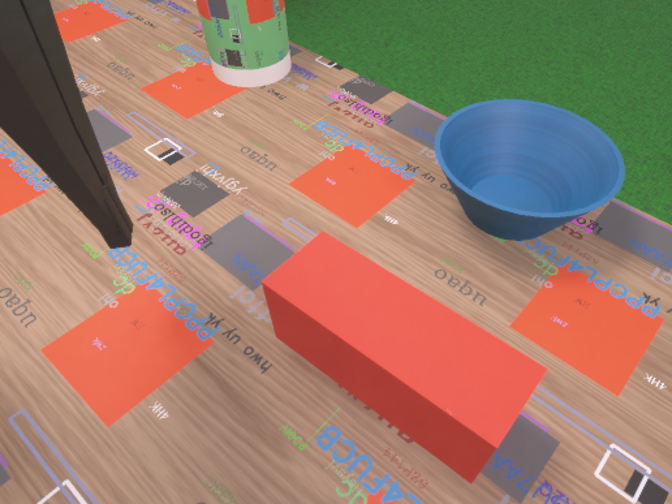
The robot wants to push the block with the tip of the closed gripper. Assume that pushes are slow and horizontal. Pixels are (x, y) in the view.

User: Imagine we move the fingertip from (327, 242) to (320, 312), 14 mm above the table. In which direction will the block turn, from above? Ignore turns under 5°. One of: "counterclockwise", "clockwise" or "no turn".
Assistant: counterclockwise
